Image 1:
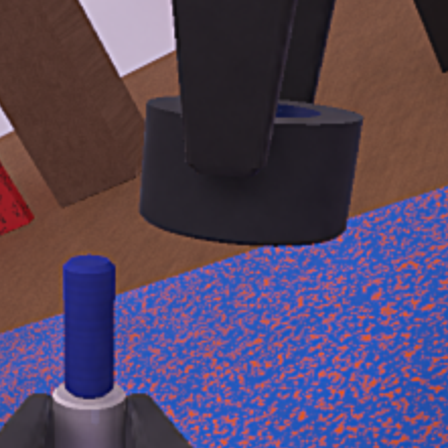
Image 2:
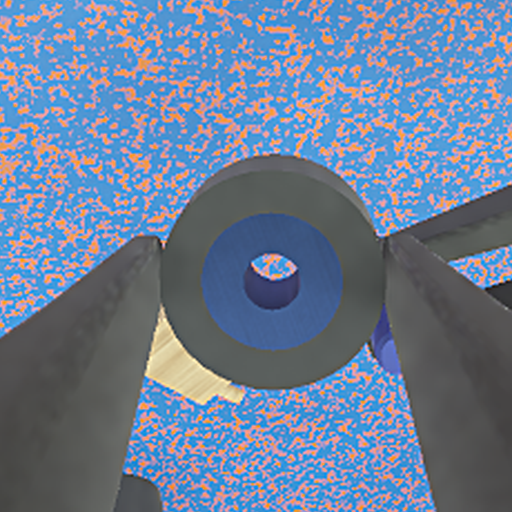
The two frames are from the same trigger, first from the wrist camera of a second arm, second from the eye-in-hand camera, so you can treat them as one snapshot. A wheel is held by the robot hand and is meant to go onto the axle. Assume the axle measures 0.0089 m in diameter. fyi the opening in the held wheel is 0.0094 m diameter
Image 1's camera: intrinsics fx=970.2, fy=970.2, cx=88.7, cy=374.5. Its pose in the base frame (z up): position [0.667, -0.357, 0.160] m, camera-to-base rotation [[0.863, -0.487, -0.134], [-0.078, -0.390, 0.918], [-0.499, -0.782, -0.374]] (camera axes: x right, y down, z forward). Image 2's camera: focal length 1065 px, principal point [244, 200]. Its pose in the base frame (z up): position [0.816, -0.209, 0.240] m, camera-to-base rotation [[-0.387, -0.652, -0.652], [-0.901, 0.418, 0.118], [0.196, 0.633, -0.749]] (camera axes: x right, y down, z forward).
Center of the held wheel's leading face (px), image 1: [240, 221]
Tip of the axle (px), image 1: [89, 260]
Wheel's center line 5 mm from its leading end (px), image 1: [243, 194]
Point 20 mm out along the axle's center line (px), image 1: [89, 140]
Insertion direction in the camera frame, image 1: [0.00, 0.92, 0.39]
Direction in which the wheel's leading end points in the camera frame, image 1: [-0.05, 0.93, 0.38]
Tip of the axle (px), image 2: [399, 354]
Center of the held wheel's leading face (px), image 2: [275, 254]
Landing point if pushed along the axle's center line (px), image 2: [275, 249]
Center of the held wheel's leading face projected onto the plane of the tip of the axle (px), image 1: [239, 237]
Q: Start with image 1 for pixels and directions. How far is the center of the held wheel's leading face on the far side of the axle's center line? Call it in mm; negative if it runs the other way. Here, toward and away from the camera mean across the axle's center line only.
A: 17
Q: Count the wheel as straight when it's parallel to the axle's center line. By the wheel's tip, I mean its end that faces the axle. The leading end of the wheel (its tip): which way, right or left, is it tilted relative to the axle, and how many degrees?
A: Left, 3°
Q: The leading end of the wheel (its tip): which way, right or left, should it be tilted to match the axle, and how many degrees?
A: Right, 3°
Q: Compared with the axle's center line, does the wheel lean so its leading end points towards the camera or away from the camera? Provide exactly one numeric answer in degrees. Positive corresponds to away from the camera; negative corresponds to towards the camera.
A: -1
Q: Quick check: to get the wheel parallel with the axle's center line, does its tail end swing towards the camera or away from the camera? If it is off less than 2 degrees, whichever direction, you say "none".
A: none
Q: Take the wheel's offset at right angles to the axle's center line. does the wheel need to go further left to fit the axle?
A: yes
